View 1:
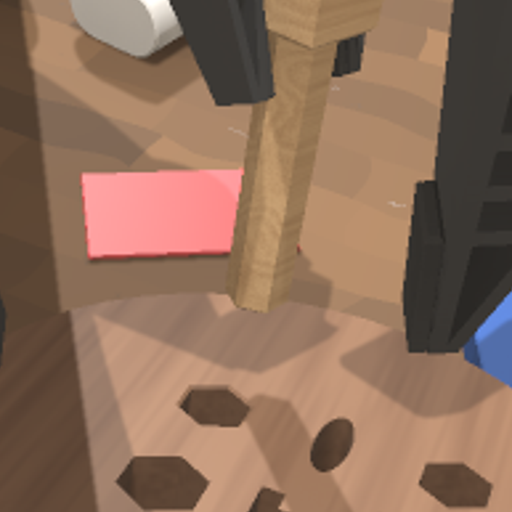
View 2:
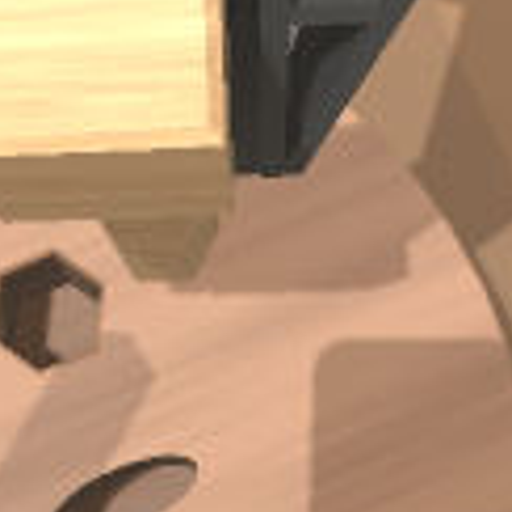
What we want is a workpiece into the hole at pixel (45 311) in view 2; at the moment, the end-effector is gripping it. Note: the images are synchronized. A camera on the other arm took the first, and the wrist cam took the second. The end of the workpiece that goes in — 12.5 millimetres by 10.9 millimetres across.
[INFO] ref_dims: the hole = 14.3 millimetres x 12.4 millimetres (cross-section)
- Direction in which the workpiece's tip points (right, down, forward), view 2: [0.10, 0.14, 0.99]
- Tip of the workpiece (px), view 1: (255, 297)
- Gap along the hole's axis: 16.0 mm
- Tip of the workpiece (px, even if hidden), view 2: (163, 232)
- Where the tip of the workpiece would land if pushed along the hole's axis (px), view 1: (242, 365)
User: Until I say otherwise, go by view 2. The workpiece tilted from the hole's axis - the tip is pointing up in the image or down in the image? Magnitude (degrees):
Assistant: Up, 1°
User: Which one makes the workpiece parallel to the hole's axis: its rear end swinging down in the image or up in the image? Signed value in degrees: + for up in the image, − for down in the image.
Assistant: +1
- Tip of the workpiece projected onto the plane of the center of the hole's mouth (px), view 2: (168, 258)
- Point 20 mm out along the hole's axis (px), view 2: (26, 284)
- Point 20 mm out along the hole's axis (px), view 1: (230, 317)
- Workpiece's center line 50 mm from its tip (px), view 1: (299, 47)
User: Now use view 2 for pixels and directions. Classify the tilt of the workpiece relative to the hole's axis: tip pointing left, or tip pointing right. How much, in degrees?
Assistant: Right, 2°
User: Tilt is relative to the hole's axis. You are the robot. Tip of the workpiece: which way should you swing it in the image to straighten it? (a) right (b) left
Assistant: b
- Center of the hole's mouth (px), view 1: (215, 404)
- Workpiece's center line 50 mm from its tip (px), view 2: (121, 120)
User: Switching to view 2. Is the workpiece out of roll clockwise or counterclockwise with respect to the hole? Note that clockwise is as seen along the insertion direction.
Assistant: Clockwise
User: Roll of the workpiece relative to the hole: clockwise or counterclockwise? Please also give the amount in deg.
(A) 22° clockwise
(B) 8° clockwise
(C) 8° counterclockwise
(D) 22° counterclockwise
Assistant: A
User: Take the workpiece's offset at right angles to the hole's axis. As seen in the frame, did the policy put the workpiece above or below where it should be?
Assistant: Above
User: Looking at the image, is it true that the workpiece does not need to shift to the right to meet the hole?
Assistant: Yes
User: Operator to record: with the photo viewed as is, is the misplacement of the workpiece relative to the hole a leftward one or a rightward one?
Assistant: Rightward
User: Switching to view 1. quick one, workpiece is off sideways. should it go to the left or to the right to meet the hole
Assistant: to the left
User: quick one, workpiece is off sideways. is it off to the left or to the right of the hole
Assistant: to the right
